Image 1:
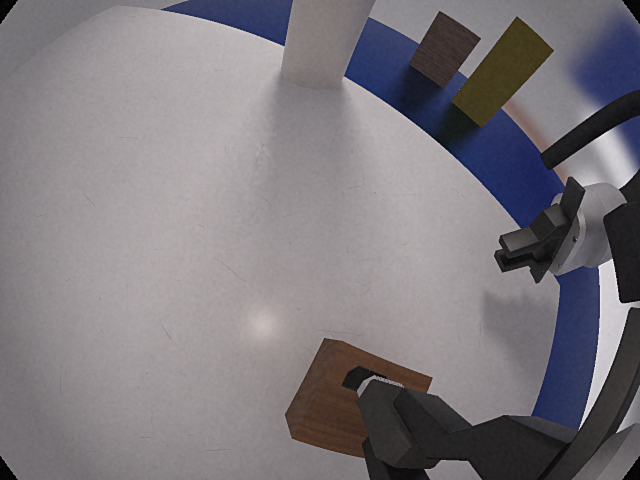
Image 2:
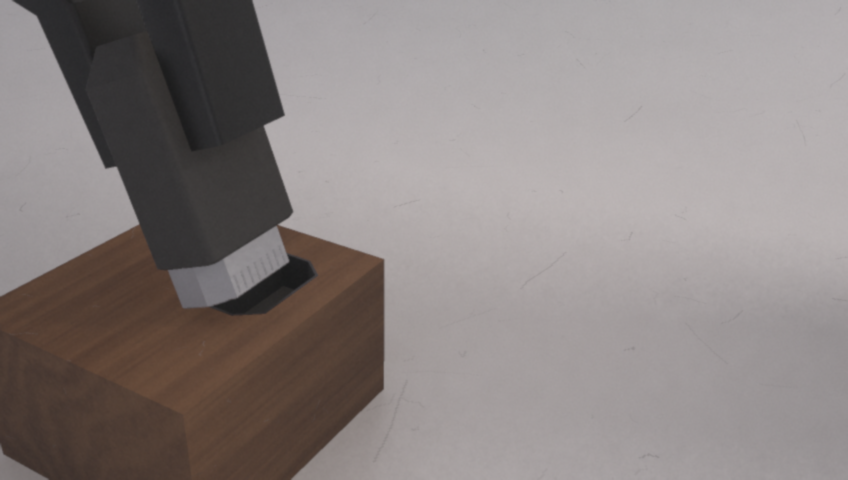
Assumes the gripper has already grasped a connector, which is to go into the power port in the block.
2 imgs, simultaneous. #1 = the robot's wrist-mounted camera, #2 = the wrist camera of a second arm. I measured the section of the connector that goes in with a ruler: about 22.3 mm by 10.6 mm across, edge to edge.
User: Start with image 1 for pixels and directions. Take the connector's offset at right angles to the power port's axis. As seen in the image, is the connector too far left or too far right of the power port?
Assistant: Too far right
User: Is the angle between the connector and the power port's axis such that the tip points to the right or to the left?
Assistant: Right
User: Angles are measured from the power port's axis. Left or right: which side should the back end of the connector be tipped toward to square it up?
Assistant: Right
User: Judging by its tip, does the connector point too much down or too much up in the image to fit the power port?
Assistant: up
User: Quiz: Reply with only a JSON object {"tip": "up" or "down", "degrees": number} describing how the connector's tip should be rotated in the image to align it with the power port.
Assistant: {"tip": "down", "degrees": 18}
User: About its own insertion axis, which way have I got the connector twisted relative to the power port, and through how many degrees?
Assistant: Counterclockwise, through 3 degrees.
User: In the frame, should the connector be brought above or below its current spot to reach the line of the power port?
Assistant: Above
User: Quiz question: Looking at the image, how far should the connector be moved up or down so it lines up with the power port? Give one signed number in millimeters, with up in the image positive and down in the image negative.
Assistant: +3 mm
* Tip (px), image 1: [382, 388]
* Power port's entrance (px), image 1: [368, 382]
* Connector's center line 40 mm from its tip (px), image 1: [414, 444]
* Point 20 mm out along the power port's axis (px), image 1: [388, 391]
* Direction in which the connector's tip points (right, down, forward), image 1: [-0.05, 0.04, 1.00]
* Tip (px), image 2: [243, 281]
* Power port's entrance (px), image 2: [267, 285]
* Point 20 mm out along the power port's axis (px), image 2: [261, 192]
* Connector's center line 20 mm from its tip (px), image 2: [206, 181]
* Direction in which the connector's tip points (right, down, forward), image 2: [0.28, 0.92, 0.28]
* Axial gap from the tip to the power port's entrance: 4 mm
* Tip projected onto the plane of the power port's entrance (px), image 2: [245, 299]
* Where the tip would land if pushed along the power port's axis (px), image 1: [378, 386]
